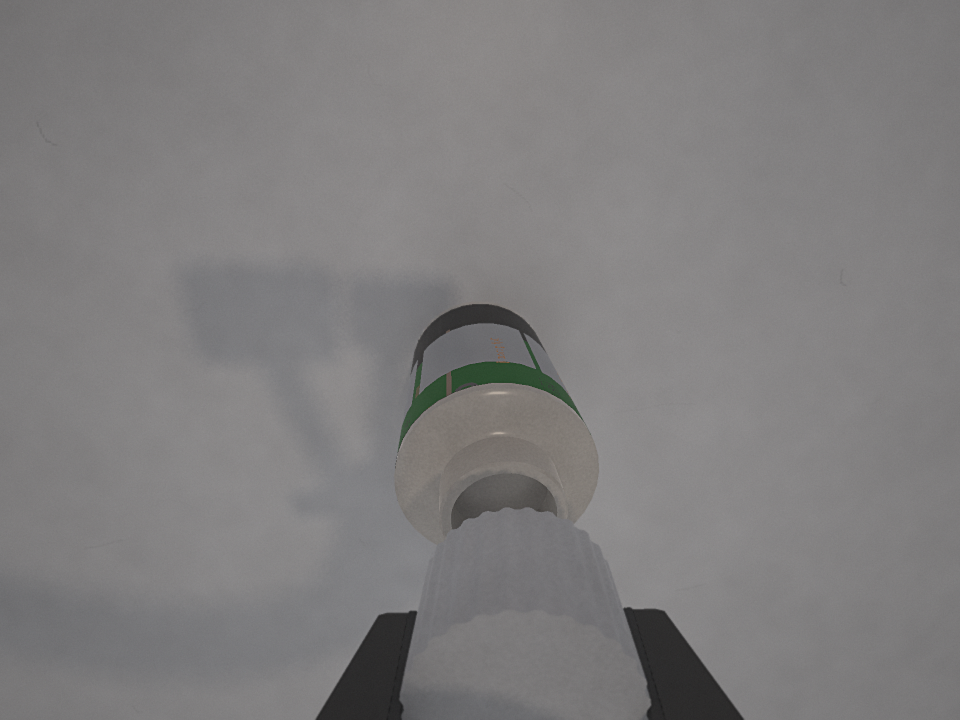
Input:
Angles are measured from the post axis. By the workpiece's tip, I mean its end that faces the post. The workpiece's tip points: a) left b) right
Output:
b
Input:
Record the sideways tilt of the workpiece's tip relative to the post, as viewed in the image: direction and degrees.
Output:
Right, 5°
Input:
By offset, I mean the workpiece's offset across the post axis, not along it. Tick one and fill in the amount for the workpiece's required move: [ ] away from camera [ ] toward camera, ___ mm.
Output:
Away from camera, 3.2 mm
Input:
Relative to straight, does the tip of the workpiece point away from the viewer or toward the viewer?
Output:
away
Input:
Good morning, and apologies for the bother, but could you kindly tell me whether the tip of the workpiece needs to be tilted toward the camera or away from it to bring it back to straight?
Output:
Toward
